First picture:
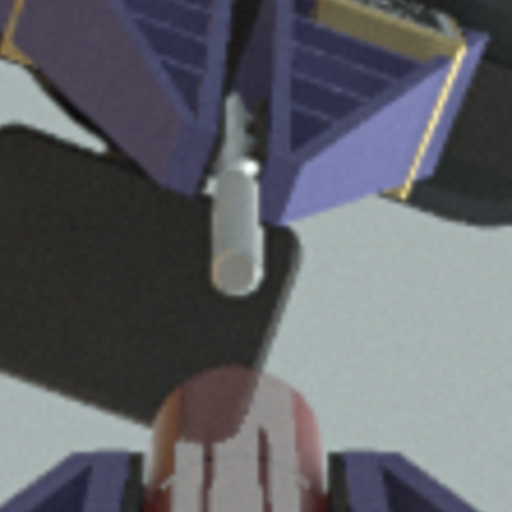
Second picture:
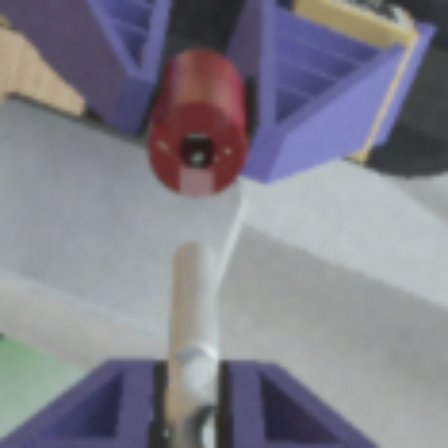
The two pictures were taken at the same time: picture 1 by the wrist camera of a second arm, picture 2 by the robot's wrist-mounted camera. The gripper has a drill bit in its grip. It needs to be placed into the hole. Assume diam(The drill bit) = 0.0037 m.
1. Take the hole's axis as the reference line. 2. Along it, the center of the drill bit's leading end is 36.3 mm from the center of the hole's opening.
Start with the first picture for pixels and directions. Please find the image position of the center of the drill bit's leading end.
(236,273)
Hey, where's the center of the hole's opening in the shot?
(236,445)
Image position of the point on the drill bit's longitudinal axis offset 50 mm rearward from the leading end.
(236,123)
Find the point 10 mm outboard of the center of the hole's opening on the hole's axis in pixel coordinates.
(236,390)
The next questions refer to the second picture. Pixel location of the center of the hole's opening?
(197,151)
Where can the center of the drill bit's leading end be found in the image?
(194,260)
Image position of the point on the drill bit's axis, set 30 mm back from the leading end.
(191,393)
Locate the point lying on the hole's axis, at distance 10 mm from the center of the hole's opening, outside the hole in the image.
(196,177)
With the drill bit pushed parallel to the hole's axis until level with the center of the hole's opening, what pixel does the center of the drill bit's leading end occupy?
(197,151)
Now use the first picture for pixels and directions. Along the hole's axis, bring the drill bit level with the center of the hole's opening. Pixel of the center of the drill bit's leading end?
(236,445)
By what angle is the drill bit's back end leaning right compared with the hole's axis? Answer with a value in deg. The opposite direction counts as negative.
0
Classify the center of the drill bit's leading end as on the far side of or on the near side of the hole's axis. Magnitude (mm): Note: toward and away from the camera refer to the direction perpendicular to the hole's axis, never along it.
0 mm
